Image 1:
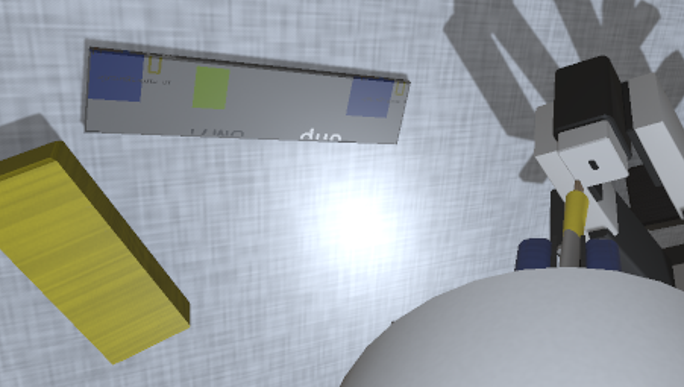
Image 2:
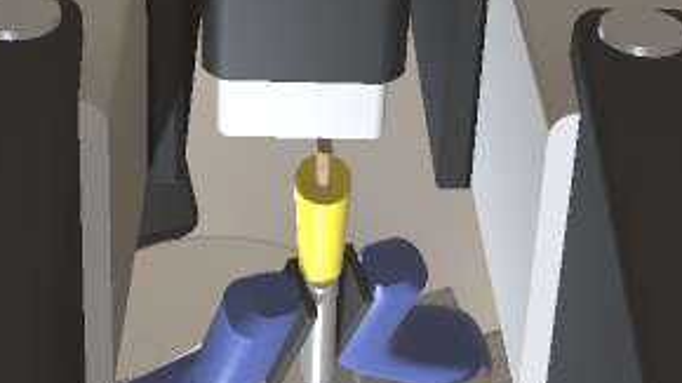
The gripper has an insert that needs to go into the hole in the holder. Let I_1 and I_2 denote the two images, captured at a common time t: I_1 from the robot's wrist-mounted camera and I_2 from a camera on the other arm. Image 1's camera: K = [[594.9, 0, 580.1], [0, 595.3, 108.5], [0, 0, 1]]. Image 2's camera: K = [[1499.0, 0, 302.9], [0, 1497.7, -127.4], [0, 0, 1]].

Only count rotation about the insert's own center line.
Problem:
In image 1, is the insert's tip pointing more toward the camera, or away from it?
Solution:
away
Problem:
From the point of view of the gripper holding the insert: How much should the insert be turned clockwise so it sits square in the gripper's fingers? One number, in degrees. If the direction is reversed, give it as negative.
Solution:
22
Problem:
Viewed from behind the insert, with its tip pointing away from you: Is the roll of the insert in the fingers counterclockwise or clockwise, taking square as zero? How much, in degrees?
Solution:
22 degrees counterclockwise
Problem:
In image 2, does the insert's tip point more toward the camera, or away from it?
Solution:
toward
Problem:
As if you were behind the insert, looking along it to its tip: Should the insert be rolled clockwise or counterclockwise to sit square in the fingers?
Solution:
clockwise
